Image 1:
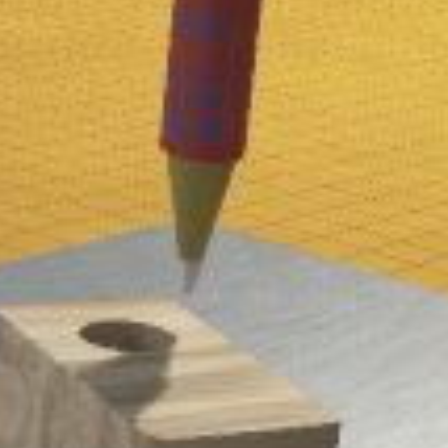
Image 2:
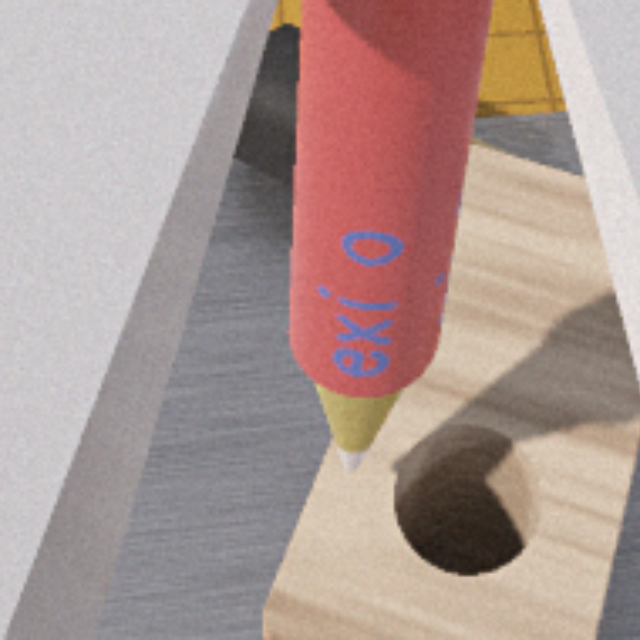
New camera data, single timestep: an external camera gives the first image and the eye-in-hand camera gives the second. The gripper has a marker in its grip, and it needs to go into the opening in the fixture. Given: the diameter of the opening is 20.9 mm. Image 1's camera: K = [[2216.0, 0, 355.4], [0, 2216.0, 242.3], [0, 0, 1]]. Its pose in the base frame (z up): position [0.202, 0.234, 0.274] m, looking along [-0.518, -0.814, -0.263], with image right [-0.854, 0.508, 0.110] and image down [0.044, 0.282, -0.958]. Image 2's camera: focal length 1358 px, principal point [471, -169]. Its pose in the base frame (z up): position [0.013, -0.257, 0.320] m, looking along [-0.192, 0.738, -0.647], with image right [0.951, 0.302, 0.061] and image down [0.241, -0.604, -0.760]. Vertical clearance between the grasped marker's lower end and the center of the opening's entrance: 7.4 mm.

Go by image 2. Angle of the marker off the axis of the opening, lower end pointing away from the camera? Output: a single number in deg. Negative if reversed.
-3.2
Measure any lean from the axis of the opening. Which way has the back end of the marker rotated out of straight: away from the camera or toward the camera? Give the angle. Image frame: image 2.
Away from the camera, 3.2°
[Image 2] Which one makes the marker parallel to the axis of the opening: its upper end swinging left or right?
left
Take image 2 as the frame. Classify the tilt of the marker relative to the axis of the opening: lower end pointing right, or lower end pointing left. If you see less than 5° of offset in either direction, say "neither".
neither
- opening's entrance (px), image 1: [127, 336]
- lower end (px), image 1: [187, 292]
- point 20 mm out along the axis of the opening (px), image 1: [135, 246]
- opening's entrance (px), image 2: [467, 496]
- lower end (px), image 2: [351, 464]
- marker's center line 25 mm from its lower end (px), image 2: [361, 363]
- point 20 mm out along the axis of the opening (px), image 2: [476, 429]
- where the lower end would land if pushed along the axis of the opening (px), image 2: [351, 489]
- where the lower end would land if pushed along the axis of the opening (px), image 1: [184, 325]
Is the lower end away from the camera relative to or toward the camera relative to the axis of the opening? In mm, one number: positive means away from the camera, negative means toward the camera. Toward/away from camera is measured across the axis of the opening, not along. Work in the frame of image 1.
11
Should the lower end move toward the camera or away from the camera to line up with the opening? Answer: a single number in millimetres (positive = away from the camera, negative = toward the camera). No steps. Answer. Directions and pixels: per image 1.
-11
